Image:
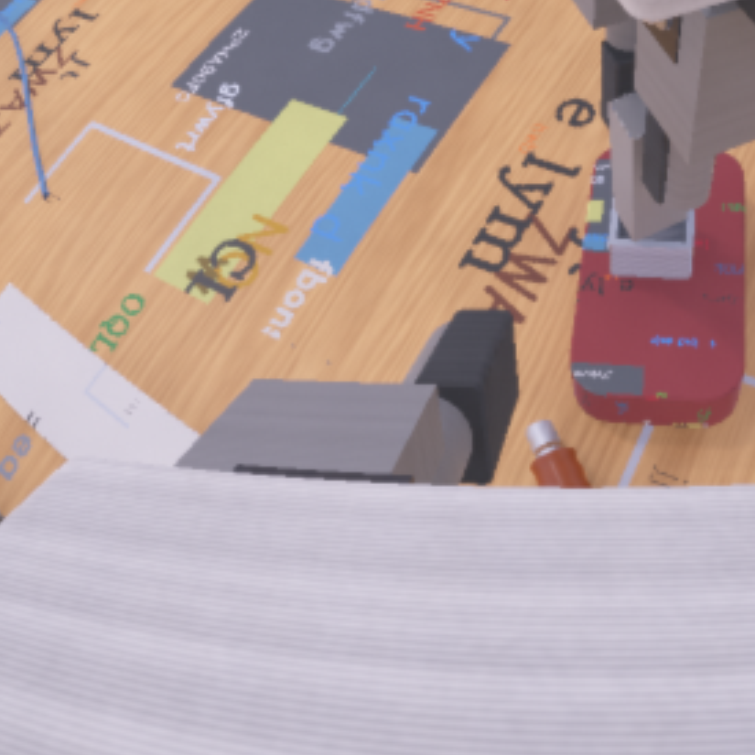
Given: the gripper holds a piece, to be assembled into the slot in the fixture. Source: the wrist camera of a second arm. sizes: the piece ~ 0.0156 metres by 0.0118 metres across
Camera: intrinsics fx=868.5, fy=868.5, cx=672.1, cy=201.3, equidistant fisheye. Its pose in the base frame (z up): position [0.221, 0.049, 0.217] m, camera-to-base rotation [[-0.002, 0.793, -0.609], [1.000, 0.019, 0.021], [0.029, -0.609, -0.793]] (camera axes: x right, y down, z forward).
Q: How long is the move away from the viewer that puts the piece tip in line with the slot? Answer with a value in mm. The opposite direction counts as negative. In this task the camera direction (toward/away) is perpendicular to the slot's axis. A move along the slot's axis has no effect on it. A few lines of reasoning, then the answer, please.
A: Leading end at [650, 213], slot at [652, 218]
Gap along the axis ≈ 2.1 mm
Pushed straight in, it lands at [650, 218]
Its miss has a component of 0.0 px away from the viewer
Scale that way ≈ 3.05 px/mm
Offset = 0.0 / 3.05 = 0.0 mm
Final answer: 0.0
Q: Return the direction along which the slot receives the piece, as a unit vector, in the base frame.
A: [0.00, 0.00, -1.00]
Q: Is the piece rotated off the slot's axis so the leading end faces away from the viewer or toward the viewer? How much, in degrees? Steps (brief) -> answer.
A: Leading end at [650, 213]
10 mm back along its center line: [650, 193]
If it were straight, that would be at [650, 190]
The difference has a component of 3.2 px toward the viewer
At about 3.12 px/mm, that's 3.2 / 3.12 = 1.0 mm
Its upper end leans asin(1.0 / 10) = 6° that way, so its leading end points away from the viewer
Final answer: Away, 6°
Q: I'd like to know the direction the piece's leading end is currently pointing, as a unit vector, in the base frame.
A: [-0.10, 0.00, -0.99]
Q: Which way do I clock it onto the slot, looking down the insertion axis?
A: Clockwise
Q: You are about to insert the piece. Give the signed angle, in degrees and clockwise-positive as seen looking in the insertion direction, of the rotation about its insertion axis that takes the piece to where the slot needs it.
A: +31°
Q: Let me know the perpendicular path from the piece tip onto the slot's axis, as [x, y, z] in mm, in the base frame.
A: [0.0, 0.6, 0.0]
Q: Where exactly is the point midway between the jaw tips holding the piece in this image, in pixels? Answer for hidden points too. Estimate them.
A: [654, 149]
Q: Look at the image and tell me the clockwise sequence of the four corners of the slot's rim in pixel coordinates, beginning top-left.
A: [620, 195], [687, 198], [686, 242], [616, 238]
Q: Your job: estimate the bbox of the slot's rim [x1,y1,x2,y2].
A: [616, 195, 687, 242]
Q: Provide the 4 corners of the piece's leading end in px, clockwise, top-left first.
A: [613, 208], [666, 185], [687, 219], [634, 243]
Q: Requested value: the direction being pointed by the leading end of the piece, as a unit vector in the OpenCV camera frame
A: [-0.03, 0.52, 0.85]
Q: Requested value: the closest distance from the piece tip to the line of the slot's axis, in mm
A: 0.6 mm
